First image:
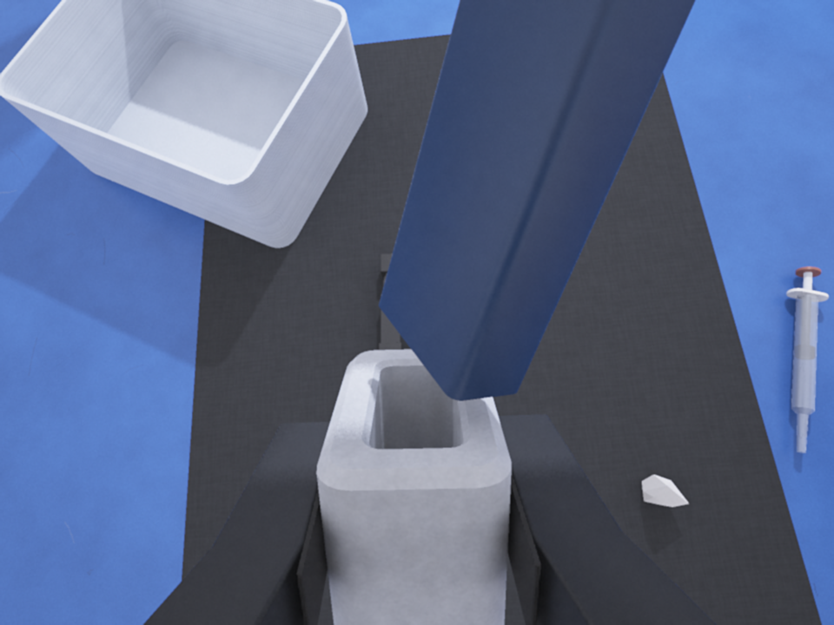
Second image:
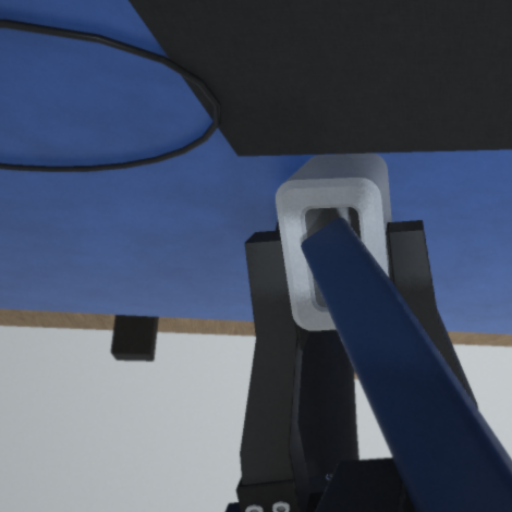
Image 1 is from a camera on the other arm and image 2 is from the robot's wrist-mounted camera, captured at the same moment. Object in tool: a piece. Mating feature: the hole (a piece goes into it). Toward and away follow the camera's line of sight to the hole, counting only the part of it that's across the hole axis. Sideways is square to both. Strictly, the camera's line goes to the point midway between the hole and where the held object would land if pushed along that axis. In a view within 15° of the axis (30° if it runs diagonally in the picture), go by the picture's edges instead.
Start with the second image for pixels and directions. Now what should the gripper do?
Swing the piece's back end 19 deg left, pivoting on its tip. Turn it 29 deg clockwise, as seen from its back end. Move the piece 0.0042 m left and 0.0018 m to the far side. Then slide it straight in.
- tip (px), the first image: (443, 343)
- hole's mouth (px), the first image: (416, 396)
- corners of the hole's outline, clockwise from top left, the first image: (380, 361), (452, 359), (465, 443), (367, 445)
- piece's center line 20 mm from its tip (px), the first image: (483, 228)
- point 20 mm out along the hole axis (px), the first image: (412, 280)
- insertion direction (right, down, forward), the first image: [0.03, 0.94, 0.34]
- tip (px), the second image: (350, 269)
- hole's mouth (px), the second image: (336, 259)
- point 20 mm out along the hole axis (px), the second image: (327, 283)
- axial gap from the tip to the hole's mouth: 0.0094 m
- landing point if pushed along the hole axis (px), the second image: (353, 258)
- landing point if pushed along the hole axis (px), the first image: (443, 395)
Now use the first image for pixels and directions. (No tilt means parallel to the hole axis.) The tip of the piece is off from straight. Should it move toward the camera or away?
toward
